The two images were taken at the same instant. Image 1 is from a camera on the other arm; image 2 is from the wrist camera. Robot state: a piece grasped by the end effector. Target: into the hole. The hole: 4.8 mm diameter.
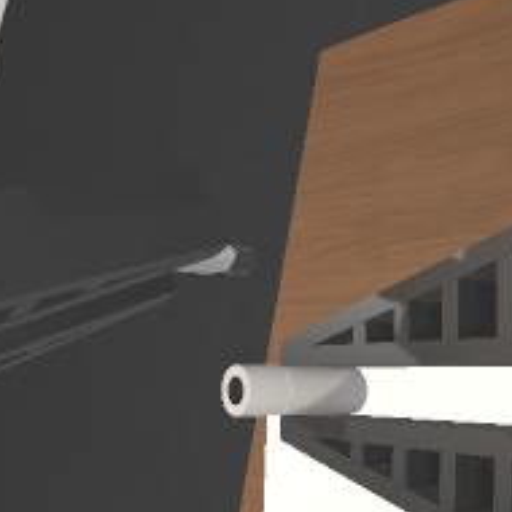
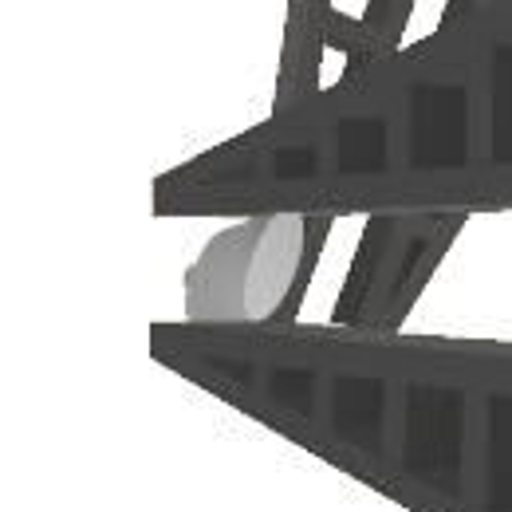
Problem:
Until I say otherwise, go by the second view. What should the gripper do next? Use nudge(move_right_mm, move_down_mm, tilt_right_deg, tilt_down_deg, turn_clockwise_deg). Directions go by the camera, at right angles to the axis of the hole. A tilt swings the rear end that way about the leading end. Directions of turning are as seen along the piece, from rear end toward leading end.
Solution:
nudge(18.5, 10.1, -1, 2, 0)
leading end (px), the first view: [247, 261]
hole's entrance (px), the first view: [235, 390]
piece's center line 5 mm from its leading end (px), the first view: [221, 258]
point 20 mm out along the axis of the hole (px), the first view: [126, 390]
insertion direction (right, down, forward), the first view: [0.82, 0.02, 0.58]
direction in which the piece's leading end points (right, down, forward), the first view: [0.79, 0.02, 0.61]
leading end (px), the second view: [198, 279]
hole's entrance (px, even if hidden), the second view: [335, 356]
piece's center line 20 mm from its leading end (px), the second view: [235, 271]
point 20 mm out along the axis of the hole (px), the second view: [384, 363]
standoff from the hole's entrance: 0.2 mm
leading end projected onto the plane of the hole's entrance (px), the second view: [198, 279]
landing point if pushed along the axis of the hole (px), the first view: [248, 261]
